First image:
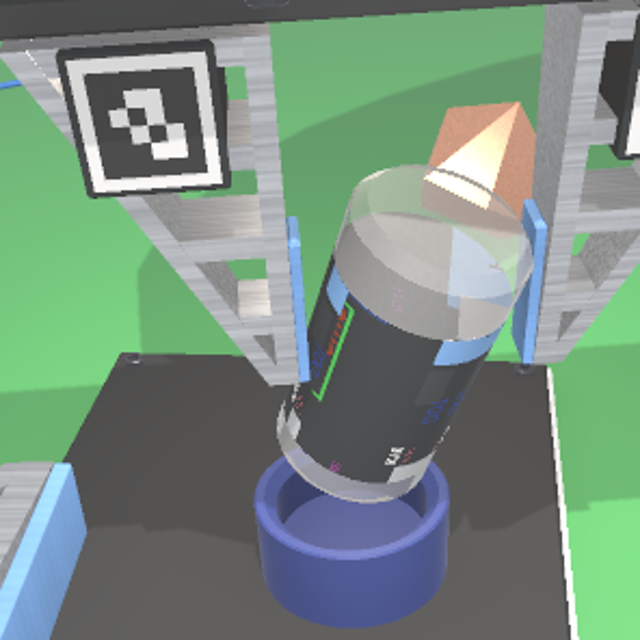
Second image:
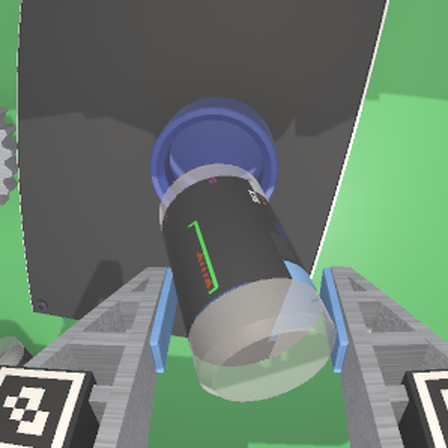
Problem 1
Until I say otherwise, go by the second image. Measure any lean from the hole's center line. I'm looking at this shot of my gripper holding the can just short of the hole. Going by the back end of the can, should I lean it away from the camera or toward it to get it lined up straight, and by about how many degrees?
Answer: Toward the camera, 10°
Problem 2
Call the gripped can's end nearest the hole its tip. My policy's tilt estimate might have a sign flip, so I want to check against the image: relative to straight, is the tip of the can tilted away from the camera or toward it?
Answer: The tip is tilted toward the camera.
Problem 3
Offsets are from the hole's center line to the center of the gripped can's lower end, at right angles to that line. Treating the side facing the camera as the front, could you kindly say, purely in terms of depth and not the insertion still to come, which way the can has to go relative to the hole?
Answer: Toward the front
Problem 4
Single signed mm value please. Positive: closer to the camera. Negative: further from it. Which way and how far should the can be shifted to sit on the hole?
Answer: 4
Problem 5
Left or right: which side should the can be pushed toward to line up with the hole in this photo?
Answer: left
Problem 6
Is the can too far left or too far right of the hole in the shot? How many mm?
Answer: Right, 1 mm
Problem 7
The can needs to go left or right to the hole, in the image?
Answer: Left
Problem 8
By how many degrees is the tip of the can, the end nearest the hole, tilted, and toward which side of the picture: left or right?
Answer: 19° to the left
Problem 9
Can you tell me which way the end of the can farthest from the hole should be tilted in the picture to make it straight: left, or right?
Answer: Left
